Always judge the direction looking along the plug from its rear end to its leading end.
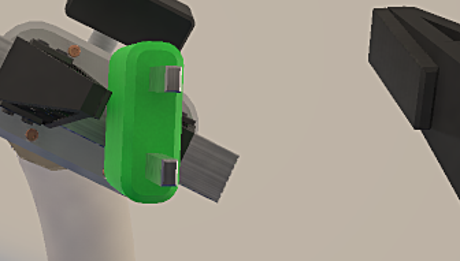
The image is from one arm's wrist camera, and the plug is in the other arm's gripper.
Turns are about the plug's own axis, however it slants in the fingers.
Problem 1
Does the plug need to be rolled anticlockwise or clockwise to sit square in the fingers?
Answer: Anticlockwise
